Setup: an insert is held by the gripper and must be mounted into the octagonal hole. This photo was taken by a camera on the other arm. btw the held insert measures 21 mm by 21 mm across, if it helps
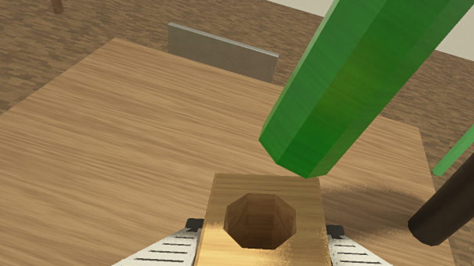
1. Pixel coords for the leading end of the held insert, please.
[294, 149]
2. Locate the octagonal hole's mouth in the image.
[260, 219]
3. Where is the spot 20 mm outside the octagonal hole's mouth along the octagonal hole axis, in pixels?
[261, 169]
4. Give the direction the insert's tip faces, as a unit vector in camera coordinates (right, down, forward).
[-0.42, 0.63, 0.65]
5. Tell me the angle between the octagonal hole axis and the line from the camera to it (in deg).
39.4
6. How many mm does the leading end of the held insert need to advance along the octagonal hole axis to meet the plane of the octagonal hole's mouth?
19.2 mm
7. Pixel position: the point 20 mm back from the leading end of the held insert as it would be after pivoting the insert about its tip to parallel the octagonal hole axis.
[302, 80]
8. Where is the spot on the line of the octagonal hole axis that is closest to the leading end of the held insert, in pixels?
[261, 171]
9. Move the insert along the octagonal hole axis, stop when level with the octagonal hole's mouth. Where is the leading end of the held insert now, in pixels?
[288, 196]
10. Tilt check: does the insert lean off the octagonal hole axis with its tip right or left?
Left
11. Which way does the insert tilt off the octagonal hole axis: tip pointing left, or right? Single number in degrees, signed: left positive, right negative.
24.7
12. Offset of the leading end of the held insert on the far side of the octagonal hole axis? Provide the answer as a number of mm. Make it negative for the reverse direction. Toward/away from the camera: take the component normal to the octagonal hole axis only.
10.4
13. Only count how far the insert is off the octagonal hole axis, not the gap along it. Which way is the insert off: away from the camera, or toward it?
away
